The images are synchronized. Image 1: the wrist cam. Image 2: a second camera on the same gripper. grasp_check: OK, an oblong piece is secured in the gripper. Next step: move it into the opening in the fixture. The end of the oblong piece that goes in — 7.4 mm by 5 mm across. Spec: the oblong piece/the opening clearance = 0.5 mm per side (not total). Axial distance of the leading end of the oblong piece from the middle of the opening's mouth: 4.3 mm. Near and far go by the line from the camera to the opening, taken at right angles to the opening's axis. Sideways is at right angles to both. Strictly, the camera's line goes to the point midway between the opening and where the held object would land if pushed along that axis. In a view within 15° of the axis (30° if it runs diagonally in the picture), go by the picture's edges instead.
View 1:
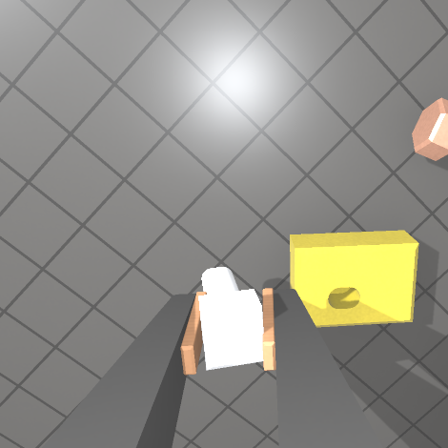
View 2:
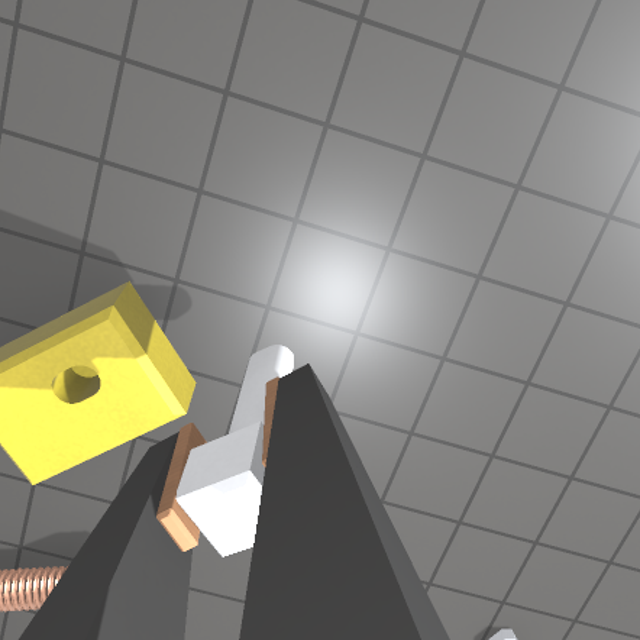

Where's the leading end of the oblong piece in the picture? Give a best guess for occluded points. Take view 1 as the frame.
(217, 277)
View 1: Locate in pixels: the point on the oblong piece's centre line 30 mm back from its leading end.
(232, 333)
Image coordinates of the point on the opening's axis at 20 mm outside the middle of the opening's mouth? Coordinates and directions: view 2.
(31, 455)
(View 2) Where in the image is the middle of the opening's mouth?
(76, 384)
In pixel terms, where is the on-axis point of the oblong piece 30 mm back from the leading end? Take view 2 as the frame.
(238, 503)
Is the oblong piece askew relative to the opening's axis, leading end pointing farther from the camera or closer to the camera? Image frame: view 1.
Farther
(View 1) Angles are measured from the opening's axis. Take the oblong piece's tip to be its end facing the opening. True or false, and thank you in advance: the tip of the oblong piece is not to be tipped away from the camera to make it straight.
True
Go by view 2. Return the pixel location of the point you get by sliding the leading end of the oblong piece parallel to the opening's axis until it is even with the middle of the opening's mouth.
(272, 349)
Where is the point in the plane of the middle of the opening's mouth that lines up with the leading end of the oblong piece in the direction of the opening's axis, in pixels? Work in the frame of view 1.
(218, 270)
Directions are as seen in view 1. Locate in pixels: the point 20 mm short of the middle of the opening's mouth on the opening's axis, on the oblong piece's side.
(364, 339)
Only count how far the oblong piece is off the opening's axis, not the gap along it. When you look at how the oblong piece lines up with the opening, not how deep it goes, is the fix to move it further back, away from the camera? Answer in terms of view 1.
Yes
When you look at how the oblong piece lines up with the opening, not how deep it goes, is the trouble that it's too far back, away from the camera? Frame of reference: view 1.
No
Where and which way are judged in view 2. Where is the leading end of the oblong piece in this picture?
(271, 361)
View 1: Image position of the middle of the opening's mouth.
(344, 298)
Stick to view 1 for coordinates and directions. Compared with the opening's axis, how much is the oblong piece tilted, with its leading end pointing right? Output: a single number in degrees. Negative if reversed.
-8
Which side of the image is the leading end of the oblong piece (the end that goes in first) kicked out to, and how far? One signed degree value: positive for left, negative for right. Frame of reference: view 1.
8°
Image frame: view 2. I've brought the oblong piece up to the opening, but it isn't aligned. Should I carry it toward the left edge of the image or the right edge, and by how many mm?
The left edge, 28 mm
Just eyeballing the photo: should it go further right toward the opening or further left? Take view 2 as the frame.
It should go further left.
